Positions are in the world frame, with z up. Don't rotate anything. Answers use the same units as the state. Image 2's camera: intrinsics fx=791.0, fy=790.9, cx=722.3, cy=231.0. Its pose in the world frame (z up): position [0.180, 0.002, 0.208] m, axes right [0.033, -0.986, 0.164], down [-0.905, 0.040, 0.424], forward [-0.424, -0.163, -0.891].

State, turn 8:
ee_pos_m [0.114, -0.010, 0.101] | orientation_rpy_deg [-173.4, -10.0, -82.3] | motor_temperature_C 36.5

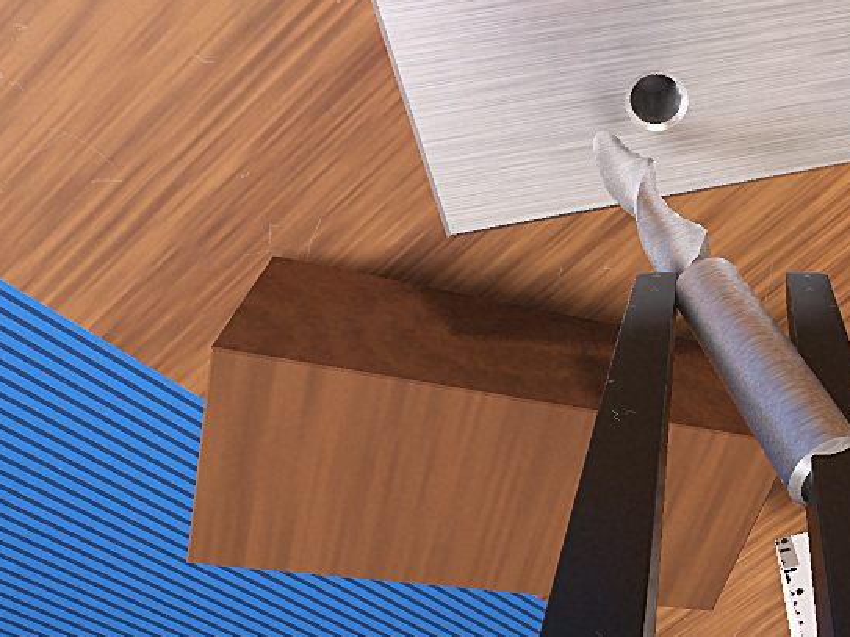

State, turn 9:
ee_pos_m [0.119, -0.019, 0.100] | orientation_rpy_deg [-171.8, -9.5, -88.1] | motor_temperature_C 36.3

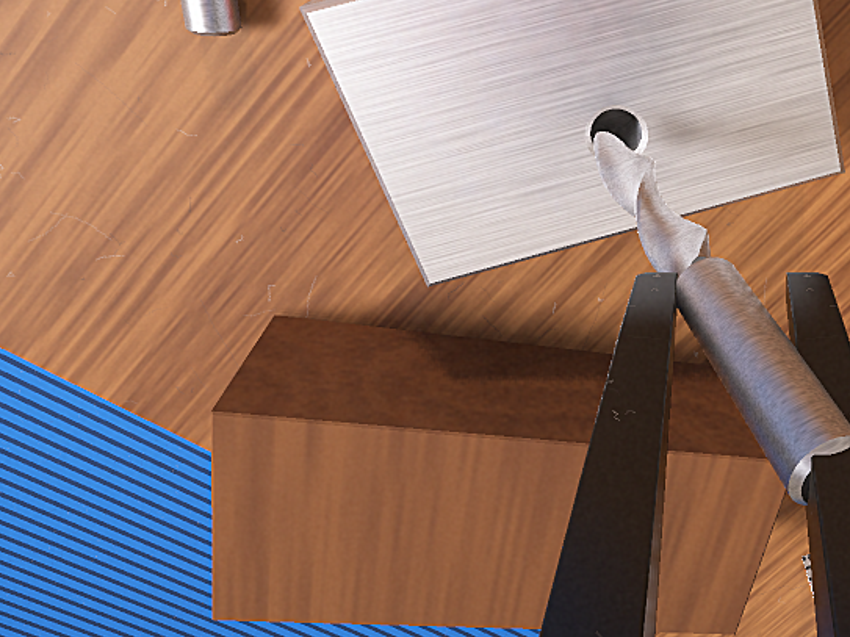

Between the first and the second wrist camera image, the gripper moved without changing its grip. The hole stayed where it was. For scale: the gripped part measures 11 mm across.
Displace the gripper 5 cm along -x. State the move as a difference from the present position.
[-0.050, 0.000, 0.000]

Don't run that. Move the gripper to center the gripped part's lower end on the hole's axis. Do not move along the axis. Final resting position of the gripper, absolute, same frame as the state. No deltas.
[0.118, -0.020, 0.100]

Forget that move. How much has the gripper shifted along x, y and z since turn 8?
[0.005, -0.009, -0.001]

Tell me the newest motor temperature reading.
36.3 C
